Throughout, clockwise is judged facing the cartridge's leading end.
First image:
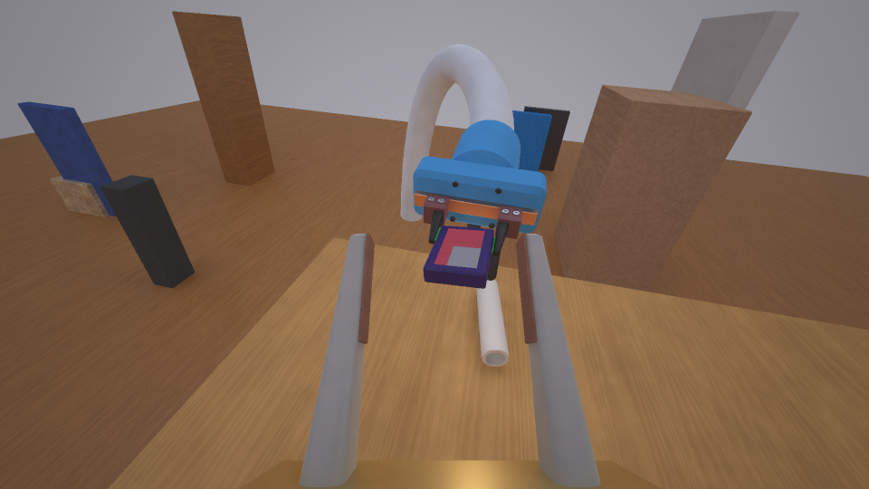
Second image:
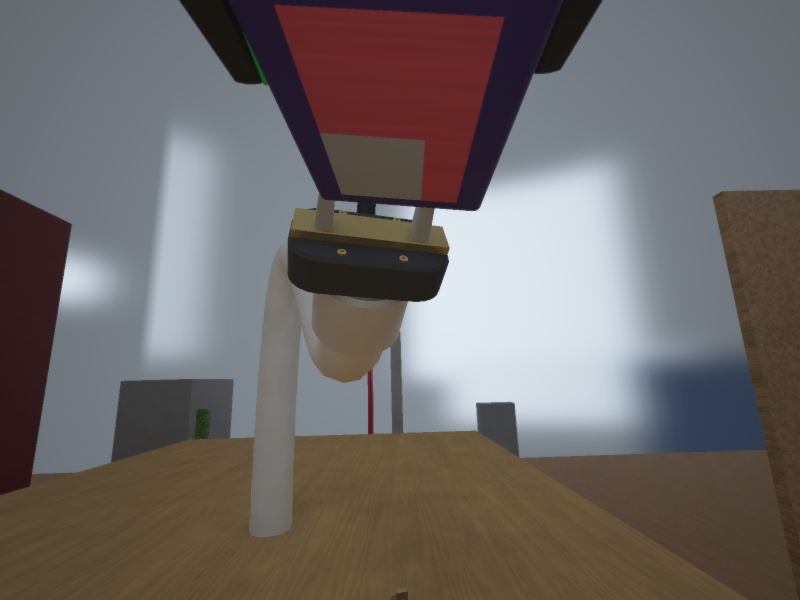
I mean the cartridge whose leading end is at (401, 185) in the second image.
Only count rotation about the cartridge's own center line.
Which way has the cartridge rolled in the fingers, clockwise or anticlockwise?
anticlockwise
